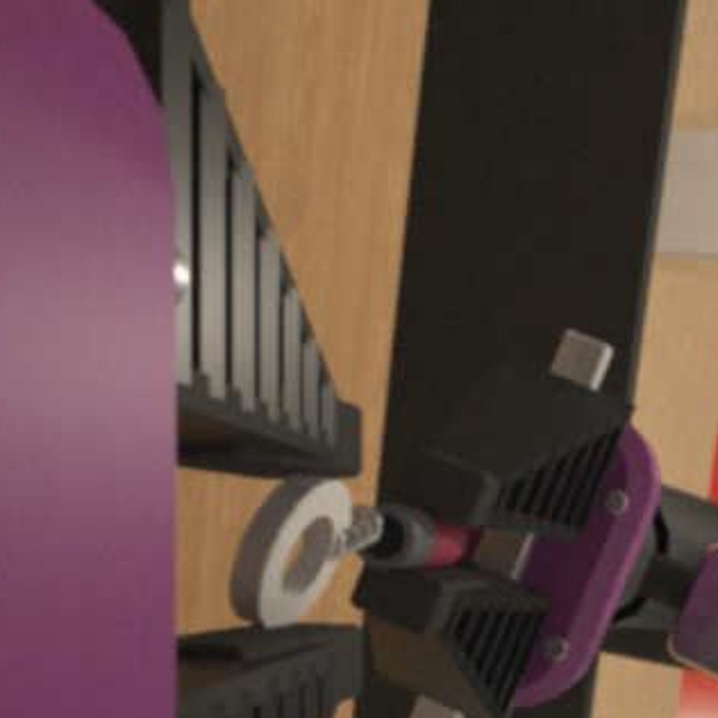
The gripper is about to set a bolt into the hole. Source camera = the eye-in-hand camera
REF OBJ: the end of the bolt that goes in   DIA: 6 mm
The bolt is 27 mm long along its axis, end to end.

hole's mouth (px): [383, 536]
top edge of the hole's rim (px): [384, 513]
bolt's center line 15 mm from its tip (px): [307, 546]
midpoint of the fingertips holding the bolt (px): [311, 551]
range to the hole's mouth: 13.5 cm

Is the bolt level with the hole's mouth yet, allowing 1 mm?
no
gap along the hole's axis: 7.6 mm
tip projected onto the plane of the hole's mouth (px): [386, 526]
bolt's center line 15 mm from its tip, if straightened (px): [308, 521]

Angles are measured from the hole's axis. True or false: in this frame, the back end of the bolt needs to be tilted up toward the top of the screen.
True

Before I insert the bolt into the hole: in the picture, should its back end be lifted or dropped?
Lifted

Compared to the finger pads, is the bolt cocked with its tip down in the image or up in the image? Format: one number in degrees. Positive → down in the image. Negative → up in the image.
-12

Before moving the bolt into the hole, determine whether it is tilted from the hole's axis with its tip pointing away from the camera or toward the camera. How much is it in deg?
0°
